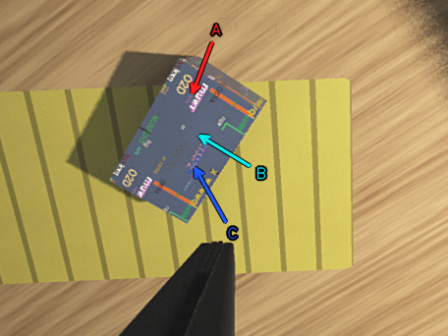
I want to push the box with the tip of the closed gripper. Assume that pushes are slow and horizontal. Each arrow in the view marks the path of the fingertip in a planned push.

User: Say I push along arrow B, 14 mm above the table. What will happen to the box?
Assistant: It slides along with almost no turn.
